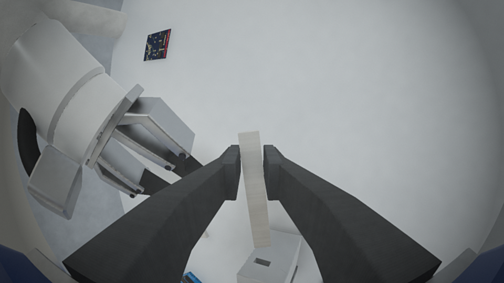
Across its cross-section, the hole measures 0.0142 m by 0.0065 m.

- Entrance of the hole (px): (262, 262)
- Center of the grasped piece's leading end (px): (262, 245)
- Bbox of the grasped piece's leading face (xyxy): [254, 242, 271, 248]
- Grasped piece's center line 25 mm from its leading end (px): (259, 220)
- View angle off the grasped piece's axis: 48°
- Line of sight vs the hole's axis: 41°
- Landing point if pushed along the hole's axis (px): (261, 262)
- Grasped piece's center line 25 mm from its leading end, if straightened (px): (263, 221)
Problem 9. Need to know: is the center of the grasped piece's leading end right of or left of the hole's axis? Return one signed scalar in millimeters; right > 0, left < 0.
-0.4
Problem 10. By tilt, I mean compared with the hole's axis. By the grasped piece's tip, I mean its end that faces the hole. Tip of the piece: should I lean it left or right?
Left.
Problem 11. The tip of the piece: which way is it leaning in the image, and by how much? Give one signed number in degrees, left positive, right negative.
-7°
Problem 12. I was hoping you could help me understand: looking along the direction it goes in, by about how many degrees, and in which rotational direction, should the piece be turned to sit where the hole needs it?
25° clockwise
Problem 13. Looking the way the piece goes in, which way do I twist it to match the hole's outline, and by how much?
Clockwise, 25°
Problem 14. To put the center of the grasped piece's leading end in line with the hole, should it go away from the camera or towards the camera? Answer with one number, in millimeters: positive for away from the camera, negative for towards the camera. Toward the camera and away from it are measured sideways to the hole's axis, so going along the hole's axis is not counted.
+1.0
